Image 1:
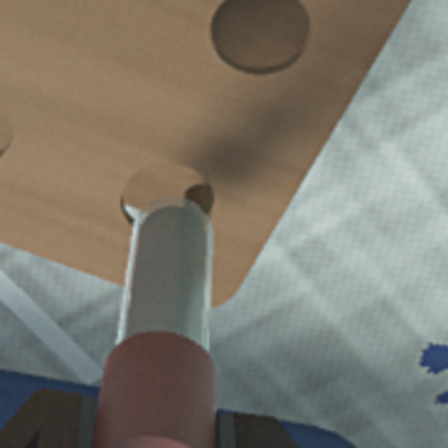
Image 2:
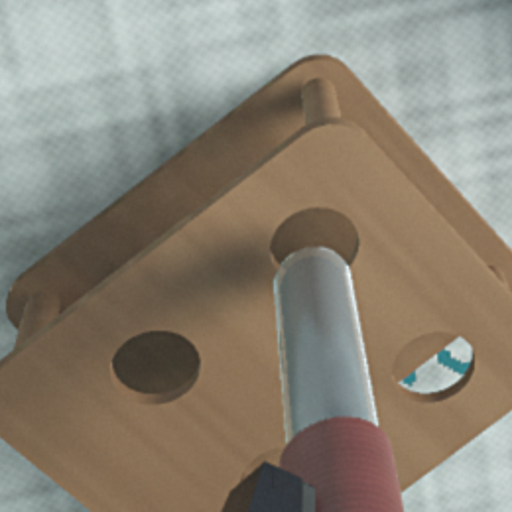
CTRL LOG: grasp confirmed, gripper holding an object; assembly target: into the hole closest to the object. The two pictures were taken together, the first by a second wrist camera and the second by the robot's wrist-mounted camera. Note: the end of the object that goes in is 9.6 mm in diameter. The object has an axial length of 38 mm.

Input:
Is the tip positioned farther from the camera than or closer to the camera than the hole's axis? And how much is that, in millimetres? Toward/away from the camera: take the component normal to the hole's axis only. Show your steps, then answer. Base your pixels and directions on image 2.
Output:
Image 2: tip at [311, 275], hole at [314, 246]
Image 1: tip at [173, 227], hole at [167, 202]
Let g be the gap along the axis, d the offset away from image 2's camera, and s the offset to the right in image 2
s ≈ -0.9 mm
In image 2 it looks 3.2 mm out along the axis: 0.64 g + 0.77 d = 3.2
In image 1 it looks 2.9 mm out along the axis: 0.61 g - 0.63 d + 0.47 s = 2.9
Solving: g = 5.2 mm, d = -0.2 mm
Final answer: 0.2 mm closer
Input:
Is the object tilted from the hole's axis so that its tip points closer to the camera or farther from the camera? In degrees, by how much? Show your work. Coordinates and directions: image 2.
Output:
Tip at [311, 275]
20 mm back along its center line: [330, 422]
If it were straight, that would be at [328, 415]
The difference has a component of 6.7 px farther from the camera
At about 7.72 px/mm, that's 6.7 / 7.72 = 0.9 mm
Its rear end leans asin(0.9 / 20) = 3° that way, so its tip points closer to the camera
Final answer: 3° closer
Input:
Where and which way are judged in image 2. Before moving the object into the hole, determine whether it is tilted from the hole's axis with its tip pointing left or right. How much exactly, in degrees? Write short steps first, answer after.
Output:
Tip at [311, 275]
20 mm back along its center line: [330, 422]
If it were straight, that would be at [328, 415]
The difference has a component of 1.4 px right
At about 9.61 px/mm, that's 1.4 / 9.61 = 0.1 mm
Its rear end leans asin(0.1 / 20) = 0° that way
Final answer: 0°
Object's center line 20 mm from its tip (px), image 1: [162, 345]
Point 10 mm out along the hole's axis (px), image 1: [165, 255]
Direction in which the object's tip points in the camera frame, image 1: [0.05, -0.38, 0.92]
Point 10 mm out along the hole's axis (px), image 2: [322, 304]
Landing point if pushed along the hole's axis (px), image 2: [307, 246]
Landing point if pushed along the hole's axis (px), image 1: [174, 200]
